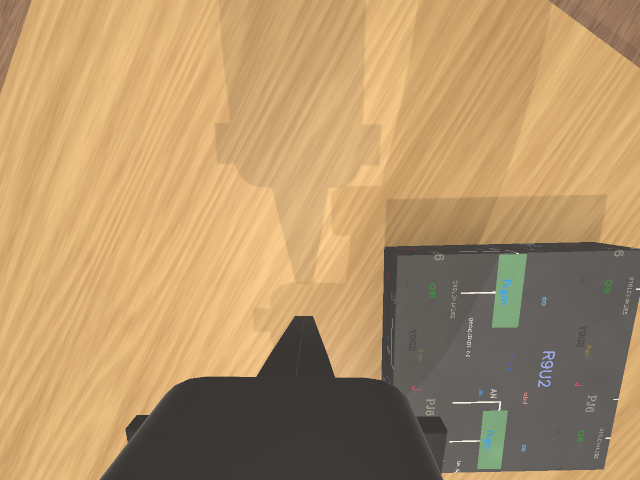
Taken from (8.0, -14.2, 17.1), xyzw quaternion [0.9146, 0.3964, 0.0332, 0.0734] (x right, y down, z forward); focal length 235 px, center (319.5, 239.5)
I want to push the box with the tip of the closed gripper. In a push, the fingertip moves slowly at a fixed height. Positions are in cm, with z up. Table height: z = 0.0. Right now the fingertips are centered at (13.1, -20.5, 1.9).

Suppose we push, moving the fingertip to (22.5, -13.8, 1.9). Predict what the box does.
It slides along with almost no turn.

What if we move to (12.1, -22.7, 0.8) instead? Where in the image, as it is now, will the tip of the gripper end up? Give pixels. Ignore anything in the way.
(274, 320)
